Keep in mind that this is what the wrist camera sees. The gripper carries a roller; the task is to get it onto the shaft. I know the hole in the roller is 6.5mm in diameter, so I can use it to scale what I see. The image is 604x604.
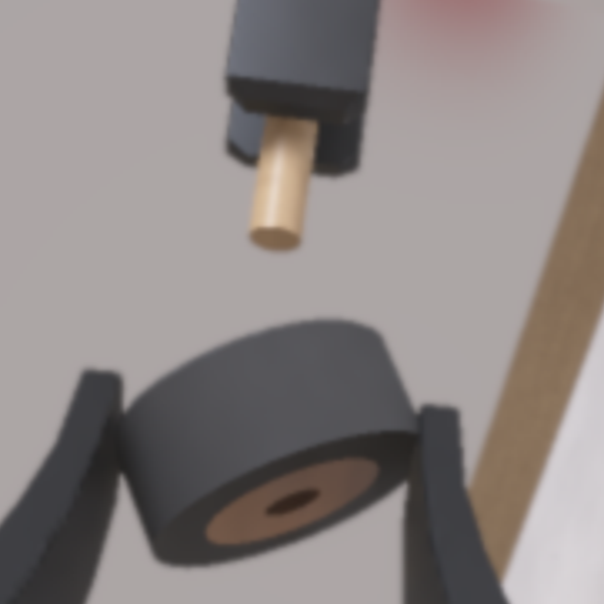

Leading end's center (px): (247, 391)
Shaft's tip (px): (275, 239)
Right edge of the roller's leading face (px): (381, 348)
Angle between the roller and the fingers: 47°
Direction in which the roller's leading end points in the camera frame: [-0.37, -0.88, 0.29]
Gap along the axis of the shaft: 20 mm
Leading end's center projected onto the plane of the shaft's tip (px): (270, 230)
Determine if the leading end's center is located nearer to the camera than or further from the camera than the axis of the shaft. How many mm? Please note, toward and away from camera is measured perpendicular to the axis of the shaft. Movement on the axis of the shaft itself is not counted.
Nearer, 2 mm
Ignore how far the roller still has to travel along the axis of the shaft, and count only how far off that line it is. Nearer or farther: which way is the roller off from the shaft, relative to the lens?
Nearer
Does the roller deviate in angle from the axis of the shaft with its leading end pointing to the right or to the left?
Left
